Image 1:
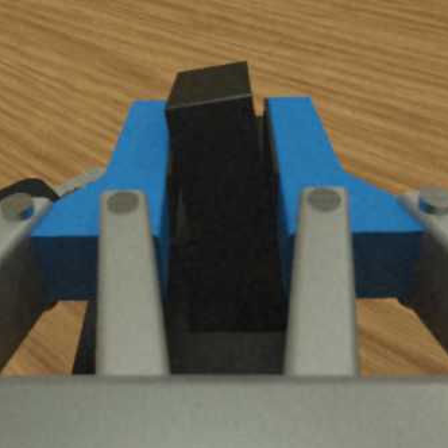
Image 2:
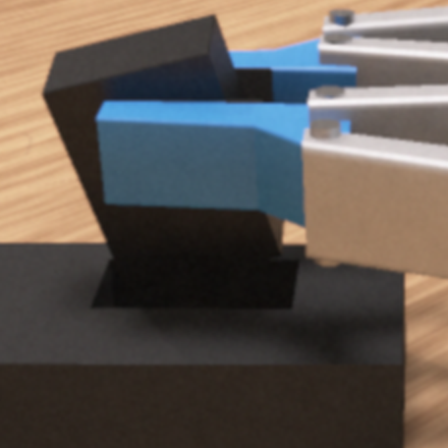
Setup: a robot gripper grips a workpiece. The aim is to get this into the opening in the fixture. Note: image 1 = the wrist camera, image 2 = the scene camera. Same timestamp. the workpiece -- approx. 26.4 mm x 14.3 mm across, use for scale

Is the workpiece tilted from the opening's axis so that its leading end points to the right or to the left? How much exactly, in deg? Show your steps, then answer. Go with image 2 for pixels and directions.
Leading end at [207, 251]
30 mm back along its center line: [143, 88]
If it were straight, that would be at [194, 72]
The difference has a component of 51.8 px to the left
At about 6.53 px/mm, that's 51.8 / 6.53 = 7.9 mm
Its back end leans asin(7.9 / 30) = 15° that way, so its leading end points to the right
Final answer: Right, 15°

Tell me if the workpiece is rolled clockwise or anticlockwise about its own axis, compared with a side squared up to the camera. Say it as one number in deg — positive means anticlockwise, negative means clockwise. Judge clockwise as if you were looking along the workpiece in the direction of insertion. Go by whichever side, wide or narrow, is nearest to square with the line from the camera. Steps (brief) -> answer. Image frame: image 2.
Across its leading end, its midline runs from [132, 268] to [284, 234]
Square to the camera, that would run from [132, 279] to [282, 224]
So it's rolled about 15° clockwise
Final answer: -15

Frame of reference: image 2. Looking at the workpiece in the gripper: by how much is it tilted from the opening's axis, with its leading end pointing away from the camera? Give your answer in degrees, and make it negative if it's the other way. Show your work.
If it were straight, the workpiece would be seen about 68° from end-on
It's seen about 62° from end-on
Its back end leans 68 - 62 = 6° nearer to the camera, so its leading end points further from the camera
Final answer: 6

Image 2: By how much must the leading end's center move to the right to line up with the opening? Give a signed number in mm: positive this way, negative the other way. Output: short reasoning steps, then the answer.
Leading end at [207, 251], opening at [198, 283]
Gap along the axis ≈ 5.6 mm
Pushed straight in, it lands at [210, 283]
Its miss has a component of 11.8 px to the right
Scale that way ≈ 6.05 px/mm
Offset = 11.8 / 6.05 = 2.0 mm
Final answer: -2.0
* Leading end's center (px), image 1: [240, 255]
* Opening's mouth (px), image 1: [239, 267]
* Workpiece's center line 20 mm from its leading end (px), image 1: [224, 163]
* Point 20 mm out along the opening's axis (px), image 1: [240, 192]
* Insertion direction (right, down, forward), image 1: [0.05, 0.82, 0.56]
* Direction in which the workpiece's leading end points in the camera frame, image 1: [0.18, 0.93, 0.33]
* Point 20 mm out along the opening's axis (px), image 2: [189, 168]
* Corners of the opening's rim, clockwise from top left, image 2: [109, 258], [300, 259], [292, 309], [89, 308]
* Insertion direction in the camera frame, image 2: [-0.02, 0.84, 0.54]
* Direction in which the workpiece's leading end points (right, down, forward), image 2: [0.22, 0.73, 0.65]
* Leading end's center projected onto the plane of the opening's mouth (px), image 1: [240, 274]

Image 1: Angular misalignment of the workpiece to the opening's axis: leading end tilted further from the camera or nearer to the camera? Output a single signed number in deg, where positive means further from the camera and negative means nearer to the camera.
-14

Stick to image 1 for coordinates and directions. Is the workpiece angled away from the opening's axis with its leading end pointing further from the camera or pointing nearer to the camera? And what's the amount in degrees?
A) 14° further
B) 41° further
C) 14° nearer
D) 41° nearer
C
